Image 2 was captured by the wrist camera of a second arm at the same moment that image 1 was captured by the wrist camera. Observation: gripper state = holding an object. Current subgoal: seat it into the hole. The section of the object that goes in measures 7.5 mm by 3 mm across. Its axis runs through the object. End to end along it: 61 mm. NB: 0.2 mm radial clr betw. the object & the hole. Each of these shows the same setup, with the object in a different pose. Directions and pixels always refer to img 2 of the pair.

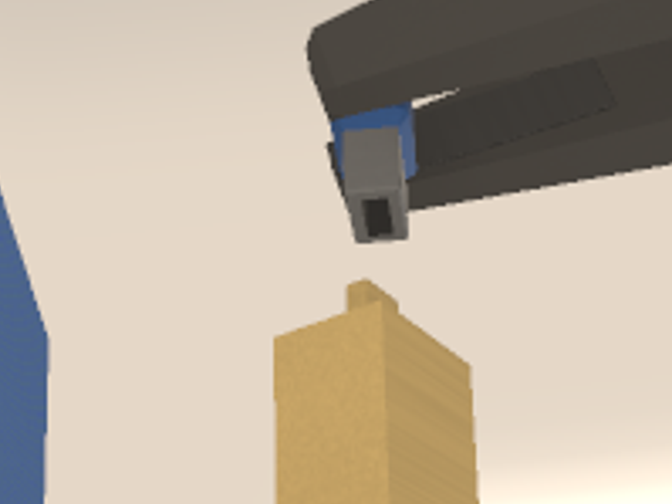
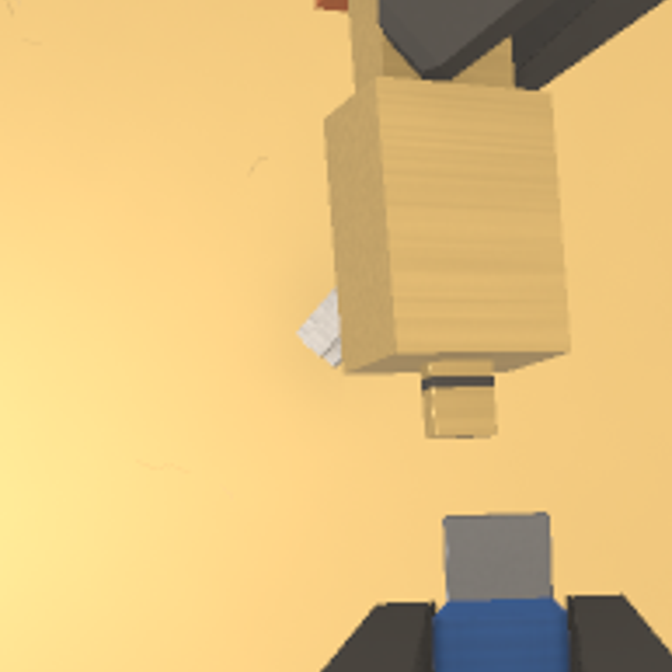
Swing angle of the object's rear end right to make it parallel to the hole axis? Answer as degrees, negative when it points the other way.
2
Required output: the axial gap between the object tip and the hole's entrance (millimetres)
9

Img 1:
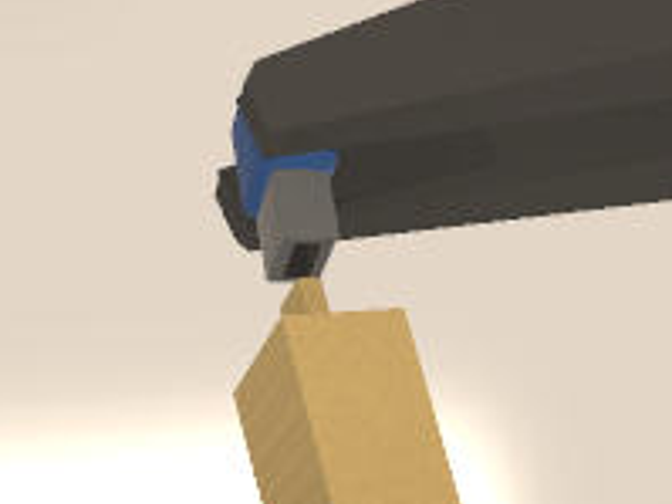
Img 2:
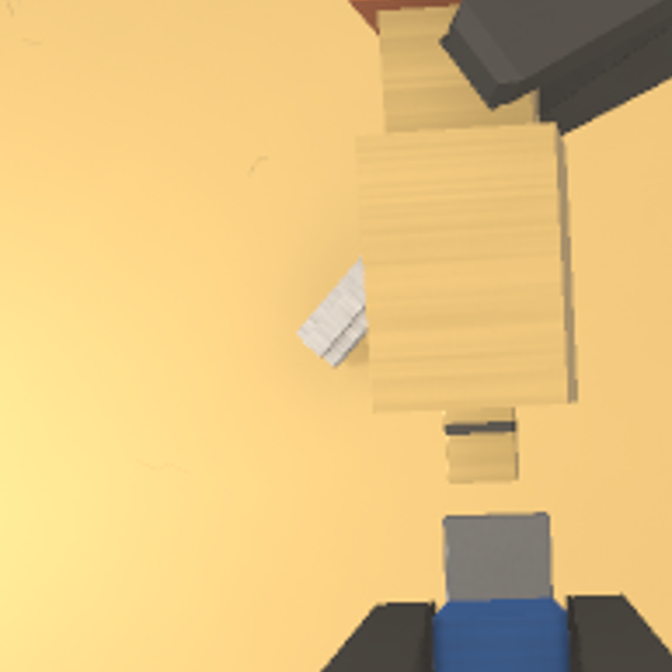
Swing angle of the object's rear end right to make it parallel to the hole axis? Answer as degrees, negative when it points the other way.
1
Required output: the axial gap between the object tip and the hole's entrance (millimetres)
4
